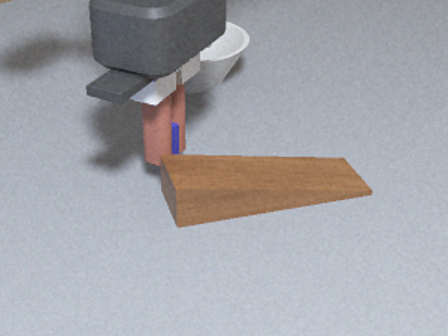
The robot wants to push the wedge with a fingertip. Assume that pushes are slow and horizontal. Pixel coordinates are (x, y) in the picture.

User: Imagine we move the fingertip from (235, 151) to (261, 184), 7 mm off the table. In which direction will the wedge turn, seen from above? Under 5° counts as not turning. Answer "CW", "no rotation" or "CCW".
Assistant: CW

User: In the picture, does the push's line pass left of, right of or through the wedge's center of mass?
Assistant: Right of it

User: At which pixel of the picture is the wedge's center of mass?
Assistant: (241, 184)
